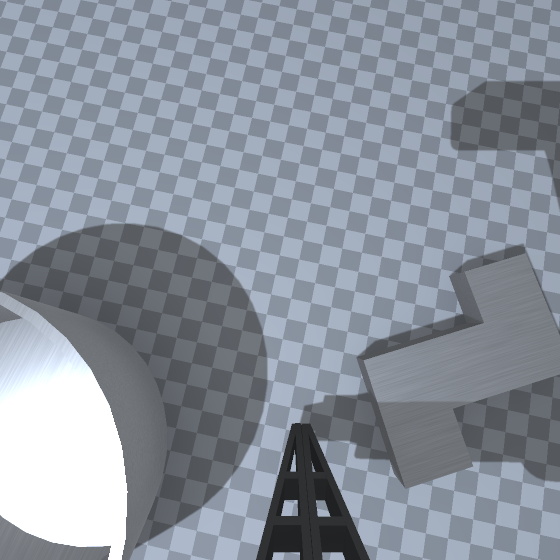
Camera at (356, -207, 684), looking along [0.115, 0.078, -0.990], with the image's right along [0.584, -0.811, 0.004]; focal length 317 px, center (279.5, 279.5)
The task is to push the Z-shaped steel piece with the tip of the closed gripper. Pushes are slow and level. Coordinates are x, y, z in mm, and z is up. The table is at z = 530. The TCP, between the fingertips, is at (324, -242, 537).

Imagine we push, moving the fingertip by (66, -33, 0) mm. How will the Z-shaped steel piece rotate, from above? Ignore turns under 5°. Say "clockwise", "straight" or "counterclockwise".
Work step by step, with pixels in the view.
The push goes from (300, 430) to (443, 351).
In the view, it goes mostly right.
The center of mass is at (460, 363).
The push's line passes above the center of mass.
Pushing right, above the center of mass, turns it clockwise.
Answer: clockwise

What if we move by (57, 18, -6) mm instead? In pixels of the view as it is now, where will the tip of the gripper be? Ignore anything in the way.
(337, 302)

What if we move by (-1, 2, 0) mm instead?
(294, 429)

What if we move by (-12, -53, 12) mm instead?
(397, 554)
